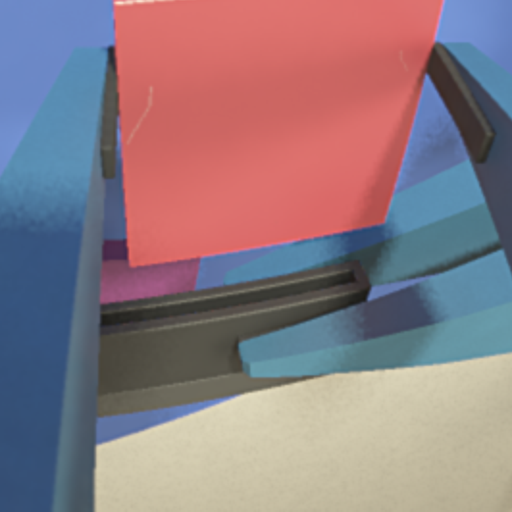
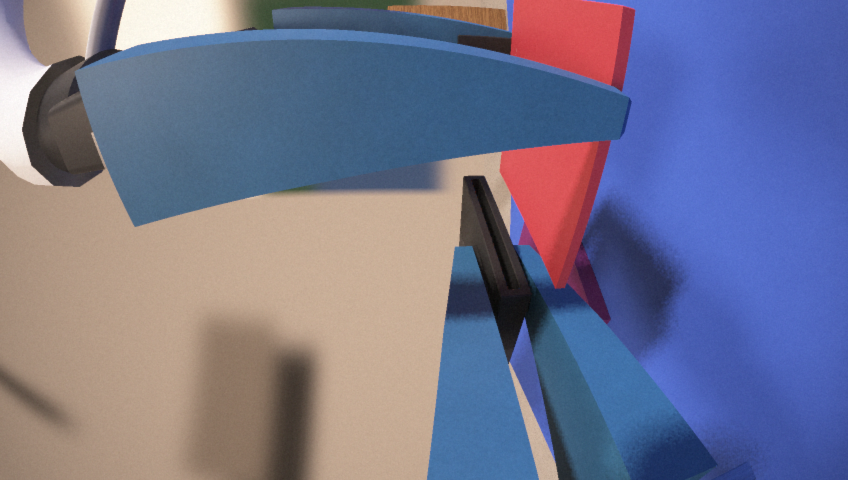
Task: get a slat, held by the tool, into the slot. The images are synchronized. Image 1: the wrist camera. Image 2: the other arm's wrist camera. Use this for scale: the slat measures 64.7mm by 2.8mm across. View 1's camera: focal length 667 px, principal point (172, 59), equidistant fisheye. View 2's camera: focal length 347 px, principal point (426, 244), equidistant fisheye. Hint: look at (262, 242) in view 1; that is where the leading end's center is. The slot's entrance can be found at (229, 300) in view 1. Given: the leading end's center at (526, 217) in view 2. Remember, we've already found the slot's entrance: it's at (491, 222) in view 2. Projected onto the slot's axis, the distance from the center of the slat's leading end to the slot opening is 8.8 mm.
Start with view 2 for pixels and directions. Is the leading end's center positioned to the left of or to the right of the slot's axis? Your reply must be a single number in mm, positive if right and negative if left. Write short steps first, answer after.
Leading end at (526, 217), slot at (491, 222)
Gap along the axis ≈ 8.8 mm
Pushed straight in, it lands at (522, 238)
Its miss has a component of 32.9 px right
Scale that way ≈ 2.78 px/mm
Offset = 32.9 / 2.78 = 11.8 mm
=> +11.8

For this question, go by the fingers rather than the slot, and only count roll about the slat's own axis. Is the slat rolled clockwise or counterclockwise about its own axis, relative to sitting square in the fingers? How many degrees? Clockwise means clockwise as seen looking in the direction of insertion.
9° counterclockwise

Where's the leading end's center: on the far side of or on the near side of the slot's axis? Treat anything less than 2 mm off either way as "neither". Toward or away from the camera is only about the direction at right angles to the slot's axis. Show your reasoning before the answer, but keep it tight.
View 2: leading end at (526, 217), slot at (491, 222)
View 1: leading end at (262, 242), slot at (229, 300)
Let g be the gap along the axis, d the offset away from view 2's camera, and s the offset to the right in view 2
s ≈ 11.9 mm
In view 2 it looks 3.2 mm out along the axis: 0.81 g + 0.58 d - 0.03 s = 3.2
In view 1 it looks 6.3 mm across the axis (right is positive): -1.0 d + 0.02 s = 6.3
Solving: g = 8.7 mm, d = -6.1 mm
=> near side
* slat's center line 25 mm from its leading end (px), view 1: (272, 167)
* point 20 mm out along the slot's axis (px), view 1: (235, 247)
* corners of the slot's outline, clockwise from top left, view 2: (471, 178), (479, 178), (520, 287), (508, 288)
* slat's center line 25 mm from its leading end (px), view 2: (538, 149)
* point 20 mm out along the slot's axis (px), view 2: (497, 174)
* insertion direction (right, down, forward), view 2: [0.01, 0.76, 0.65]
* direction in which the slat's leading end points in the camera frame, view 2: [0.01, 0.76, 0.65]
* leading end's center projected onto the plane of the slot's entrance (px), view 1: (258, 265)
